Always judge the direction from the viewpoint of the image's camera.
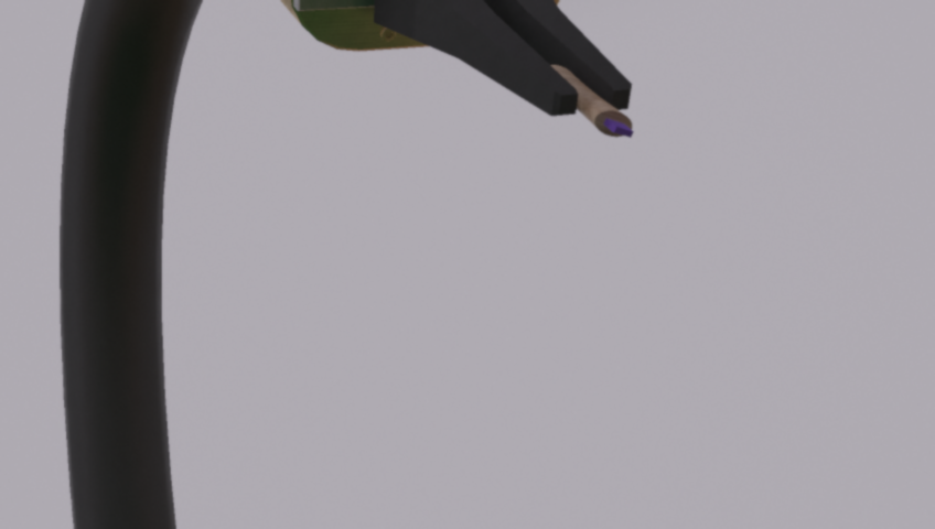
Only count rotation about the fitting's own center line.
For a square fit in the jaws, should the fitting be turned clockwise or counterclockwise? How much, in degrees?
21 degrees counterclockwise
